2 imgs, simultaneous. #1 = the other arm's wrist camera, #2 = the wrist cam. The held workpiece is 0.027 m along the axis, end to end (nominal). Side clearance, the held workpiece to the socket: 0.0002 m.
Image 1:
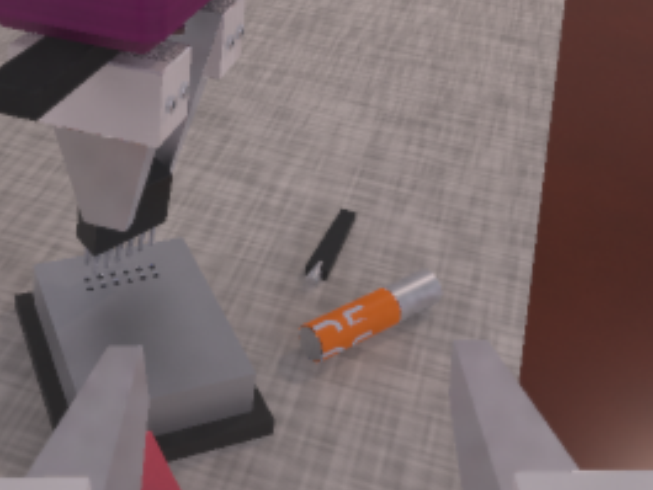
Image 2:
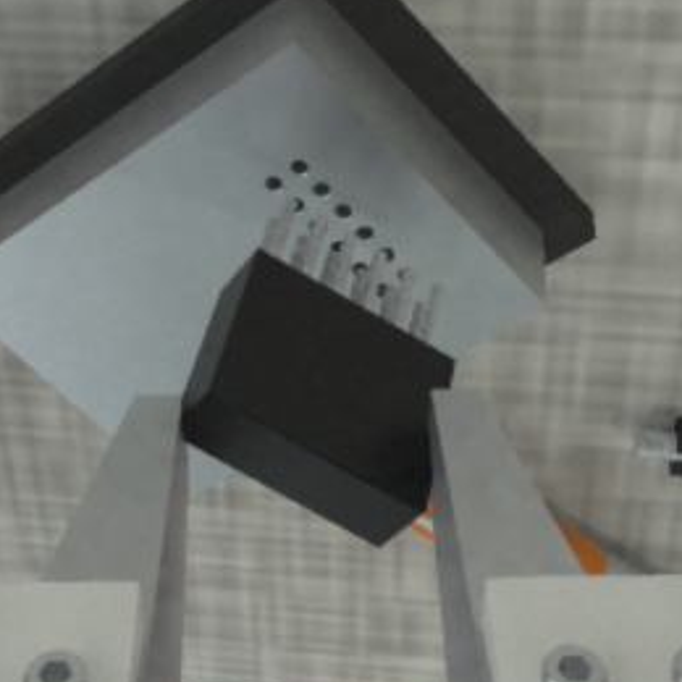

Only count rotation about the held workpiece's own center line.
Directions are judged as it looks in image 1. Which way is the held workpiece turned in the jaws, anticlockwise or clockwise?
Clockwise
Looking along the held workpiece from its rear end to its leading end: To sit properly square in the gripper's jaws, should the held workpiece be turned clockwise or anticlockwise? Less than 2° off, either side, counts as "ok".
Anticlockwise
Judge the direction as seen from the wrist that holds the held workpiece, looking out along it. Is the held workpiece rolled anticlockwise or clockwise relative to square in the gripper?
Clockwise
